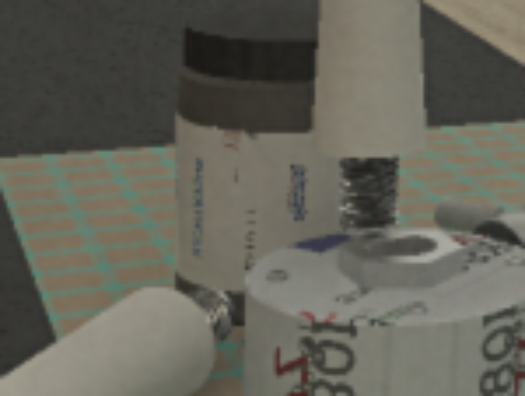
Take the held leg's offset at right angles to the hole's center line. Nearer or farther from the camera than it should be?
farther
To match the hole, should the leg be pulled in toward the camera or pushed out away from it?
Pulled in
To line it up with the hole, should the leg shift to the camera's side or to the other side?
the camera's side
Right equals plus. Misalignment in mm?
-8.7 mm
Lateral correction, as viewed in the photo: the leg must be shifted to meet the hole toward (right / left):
Right
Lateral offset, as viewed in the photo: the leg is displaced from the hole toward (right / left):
Left
